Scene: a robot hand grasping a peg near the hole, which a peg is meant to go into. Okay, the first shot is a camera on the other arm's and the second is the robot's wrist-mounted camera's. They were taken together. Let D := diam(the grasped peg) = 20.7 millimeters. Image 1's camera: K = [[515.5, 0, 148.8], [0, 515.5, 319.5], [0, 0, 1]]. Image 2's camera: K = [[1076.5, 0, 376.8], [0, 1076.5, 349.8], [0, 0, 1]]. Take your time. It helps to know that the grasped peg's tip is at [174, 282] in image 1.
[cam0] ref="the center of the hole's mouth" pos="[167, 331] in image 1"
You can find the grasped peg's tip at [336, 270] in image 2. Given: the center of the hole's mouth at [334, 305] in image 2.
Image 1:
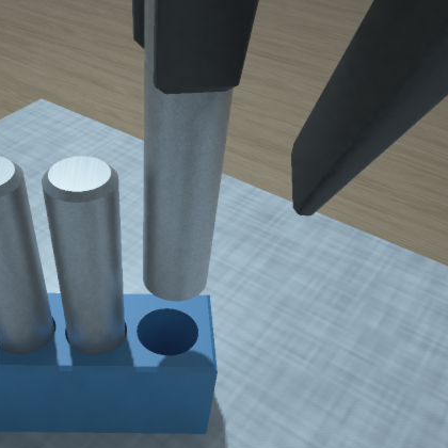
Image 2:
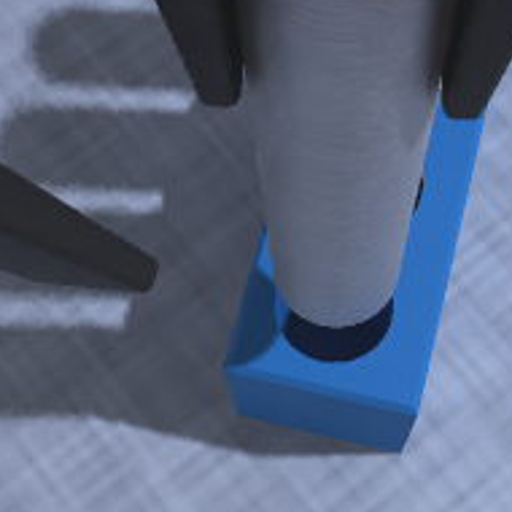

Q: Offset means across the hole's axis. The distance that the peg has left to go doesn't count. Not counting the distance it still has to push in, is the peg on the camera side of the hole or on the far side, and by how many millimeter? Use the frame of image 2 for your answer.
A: On the camera side, 1.4 mm.

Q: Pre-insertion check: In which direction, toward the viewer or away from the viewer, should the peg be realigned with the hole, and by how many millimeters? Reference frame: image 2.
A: Away from the viewer, 1.4 mm

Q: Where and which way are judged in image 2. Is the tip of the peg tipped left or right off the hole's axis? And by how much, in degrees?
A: 0°
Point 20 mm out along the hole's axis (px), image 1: [169, 292]
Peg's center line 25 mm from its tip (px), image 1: [179, 220]
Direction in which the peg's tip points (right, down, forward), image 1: [-0.01, 0.66, 0.75]
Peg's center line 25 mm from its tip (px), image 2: [338, 213]
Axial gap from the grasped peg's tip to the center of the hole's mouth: 24.2 mm
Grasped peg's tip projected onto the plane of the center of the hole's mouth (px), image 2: [333, 312]
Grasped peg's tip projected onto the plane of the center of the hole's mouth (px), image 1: [171, 330]
